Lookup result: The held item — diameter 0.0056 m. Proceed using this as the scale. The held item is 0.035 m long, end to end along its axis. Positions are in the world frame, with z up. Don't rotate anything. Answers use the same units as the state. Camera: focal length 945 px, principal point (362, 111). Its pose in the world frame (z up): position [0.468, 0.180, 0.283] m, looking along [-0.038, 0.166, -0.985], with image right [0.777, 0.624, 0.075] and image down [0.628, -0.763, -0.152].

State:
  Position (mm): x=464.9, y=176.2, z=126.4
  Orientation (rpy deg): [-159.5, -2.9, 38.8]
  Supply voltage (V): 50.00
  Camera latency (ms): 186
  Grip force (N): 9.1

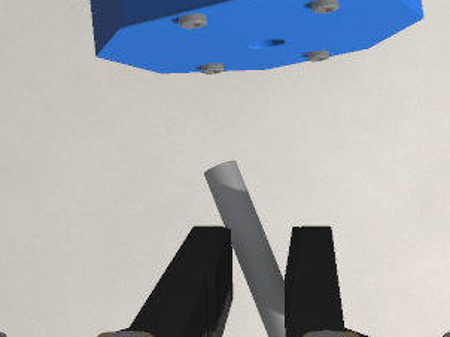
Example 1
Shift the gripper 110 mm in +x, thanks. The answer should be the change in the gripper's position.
x=110.0, y=0.0, z=0.0

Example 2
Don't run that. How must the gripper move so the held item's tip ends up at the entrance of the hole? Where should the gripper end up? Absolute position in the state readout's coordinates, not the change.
x=455.7, y=198.9, z=114.7
